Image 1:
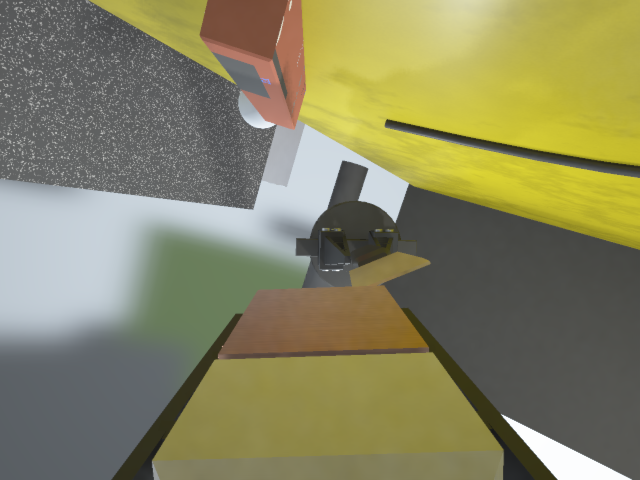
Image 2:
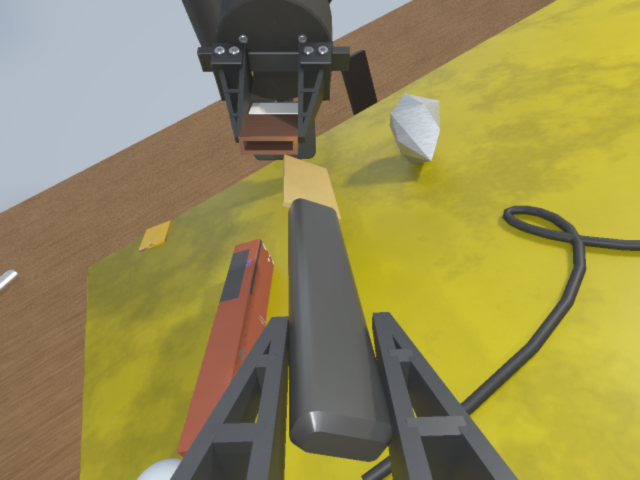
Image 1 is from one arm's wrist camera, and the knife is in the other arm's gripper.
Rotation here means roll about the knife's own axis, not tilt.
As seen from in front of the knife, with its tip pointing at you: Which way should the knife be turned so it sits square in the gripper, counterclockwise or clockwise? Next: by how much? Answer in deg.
clockwise, 23°

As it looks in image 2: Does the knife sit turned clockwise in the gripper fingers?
yes
